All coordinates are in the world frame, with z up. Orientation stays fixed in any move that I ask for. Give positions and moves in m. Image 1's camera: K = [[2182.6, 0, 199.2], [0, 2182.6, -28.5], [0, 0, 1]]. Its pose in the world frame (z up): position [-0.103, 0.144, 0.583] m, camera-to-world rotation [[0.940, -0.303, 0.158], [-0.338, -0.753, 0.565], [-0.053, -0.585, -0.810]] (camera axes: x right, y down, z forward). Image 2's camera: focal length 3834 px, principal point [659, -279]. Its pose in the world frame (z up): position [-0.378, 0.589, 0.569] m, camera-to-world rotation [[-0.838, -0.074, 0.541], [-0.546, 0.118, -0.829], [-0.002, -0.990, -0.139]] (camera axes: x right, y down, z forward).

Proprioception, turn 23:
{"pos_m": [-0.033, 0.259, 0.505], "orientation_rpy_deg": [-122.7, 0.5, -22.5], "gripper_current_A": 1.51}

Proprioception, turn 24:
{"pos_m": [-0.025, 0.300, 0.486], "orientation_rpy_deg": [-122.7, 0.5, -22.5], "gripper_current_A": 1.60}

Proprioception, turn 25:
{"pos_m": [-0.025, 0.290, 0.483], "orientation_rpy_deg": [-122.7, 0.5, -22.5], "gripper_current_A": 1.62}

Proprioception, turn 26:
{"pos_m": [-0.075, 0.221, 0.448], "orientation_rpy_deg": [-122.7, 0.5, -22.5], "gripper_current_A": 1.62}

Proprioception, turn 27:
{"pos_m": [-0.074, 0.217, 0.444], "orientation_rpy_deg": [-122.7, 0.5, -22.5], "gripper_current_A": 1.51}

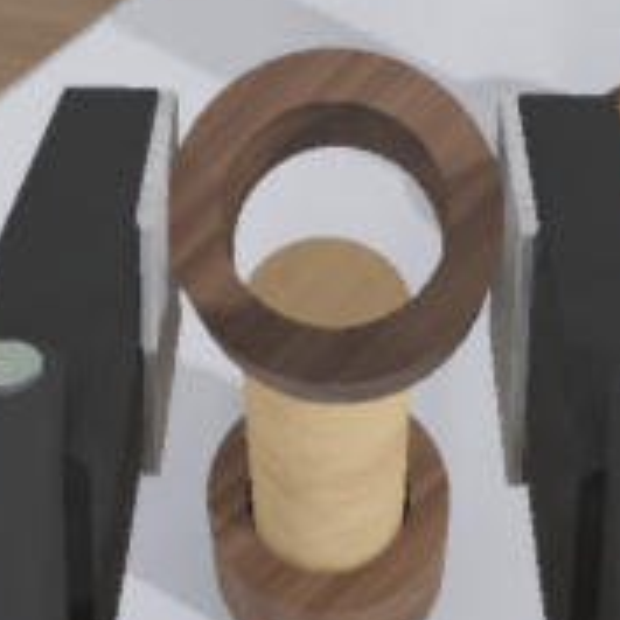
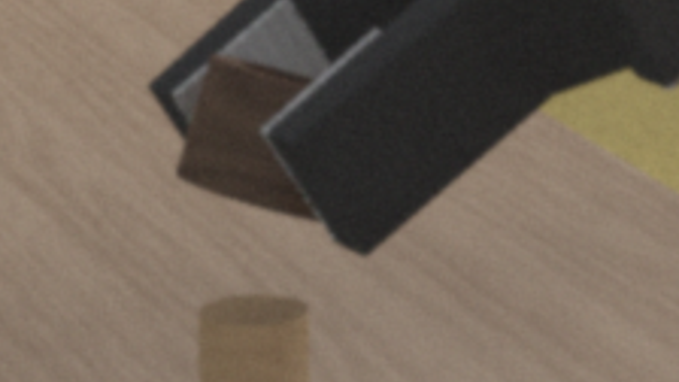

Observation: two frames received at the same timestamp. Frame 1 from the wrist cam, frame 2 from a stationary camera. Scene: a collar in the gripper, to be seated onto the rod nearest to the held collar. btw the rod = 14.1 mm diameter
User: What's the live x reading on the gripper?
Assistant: -0.074 m
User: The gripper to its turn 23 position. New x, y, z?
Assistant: [-0.033, 0.259, 0.505]
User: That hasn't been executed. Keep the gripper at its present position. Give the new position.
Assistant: [-0.074, 0.217, 0.444]
